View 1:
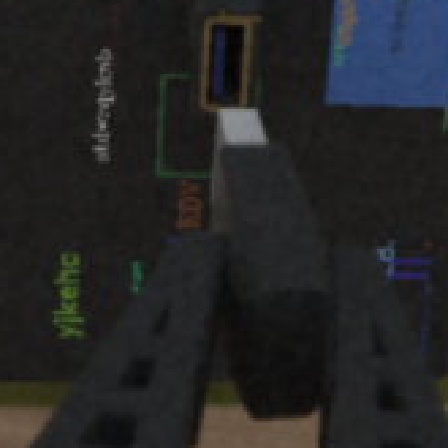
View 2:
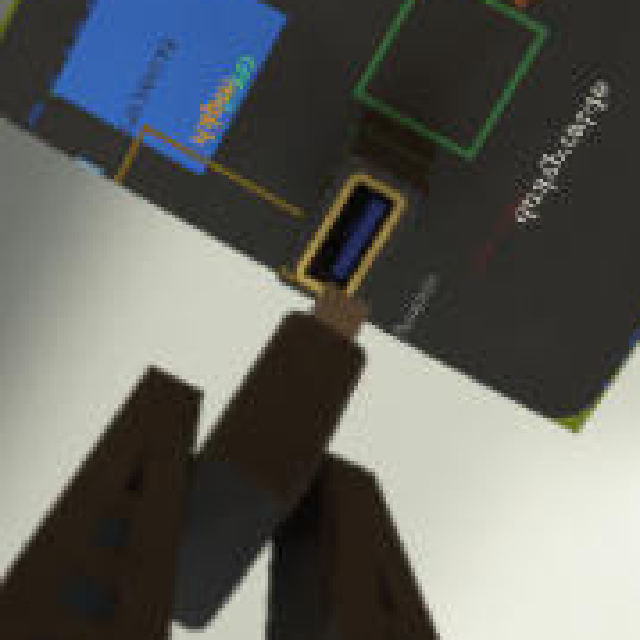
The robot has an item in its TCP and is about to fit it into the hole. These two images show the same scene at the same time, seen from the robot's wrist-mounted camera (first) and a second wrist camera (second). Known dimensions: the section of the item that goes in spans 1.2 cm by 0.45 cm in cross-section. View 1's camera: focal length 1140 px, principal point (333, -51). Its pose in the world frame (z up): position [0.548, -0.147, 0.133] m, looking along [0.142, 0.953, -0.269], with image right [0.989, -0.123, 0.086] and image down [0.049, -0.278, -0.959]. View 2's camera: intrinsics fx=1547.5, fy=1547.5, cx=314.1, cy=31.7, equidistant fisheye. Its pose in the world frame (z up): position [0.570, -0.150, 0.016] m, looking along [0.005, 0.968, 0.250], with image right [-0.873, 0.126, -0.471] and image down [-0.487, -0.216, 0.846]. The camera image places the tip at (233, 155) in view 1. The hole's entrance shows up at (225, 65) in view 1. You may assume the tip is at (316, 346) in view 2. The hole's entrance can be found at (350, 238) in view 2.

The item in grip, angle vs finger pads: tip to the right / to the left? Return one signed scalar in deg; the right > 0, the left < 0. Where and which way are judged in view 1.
-13

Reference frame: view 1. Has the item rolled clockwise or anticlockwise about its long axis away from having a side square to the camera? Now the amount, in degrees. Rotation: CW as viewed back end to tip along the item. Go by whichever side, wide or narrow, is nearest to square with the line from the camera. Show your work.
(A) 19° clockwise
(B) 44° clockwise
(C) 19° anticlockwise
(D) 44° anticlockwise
Across its tip, its midline runs from (214, 155) to (252, 155)
Square to the camera, that would run from (214, 161) to (251, 149)
So it's rolled about 19° clockwise
Answer: A

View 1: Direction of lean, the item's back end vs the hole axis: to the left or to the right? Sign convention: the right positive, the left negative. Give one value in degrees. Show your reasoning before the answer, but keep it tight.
Tip at (233, 155)
30 mm back along its center line: (274, 303)
If it were straight, that would be at (246, 302)
The difference has a component of 28.0 px to the right
At about 10.86 px/mm, that's 28.0 / 10.86 = 2.6 mm
Its back end leans asin(2.6 / 30) = 5° that way, so its tip points to the left
Answer: 5

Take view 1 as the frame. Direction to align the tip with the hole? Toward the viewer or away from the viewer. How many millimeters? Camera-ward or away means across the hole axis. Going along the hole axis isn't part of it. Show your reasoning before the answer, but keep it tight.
View 1: tip at (233, 155), hole at (225, 65)
View 2: tip at (316, 346), hole at (350, 238)
Let g be the gap along the axis, d the offset away from view 1's camera, and s the offset to the right in view 1
s ≈ 0.0 mm
In view 1 it looks 10.5 mm out along the axis: 0.37 g + 0.93 d = 10.5
In view 2 it looks 10.0 mm out along the axis: 0.36 g - 0.93 d - 0.08 s = 10.0
Solving: g = 28.1 mm, d = 0.1 mm
Answer: 0.1 mm toward
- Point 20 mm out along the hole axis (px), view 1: (230, 125)
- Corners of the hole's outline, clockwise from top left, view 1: (210, 23), (245, 24), (239, 106), (205, 105)
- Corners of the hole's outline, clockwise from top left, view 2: (358, 179), (398, 201), (342, 295), (302, 274)
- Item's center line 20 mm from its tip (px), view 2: (264, 439)
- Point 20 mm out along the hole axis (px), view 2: (327, 311)
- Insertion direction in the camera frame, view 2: [0.13, -0.22, 0.97]
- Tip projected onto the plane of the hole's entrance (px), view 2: (350, 238)
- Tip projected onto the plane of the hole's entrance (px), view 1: (225, 65)
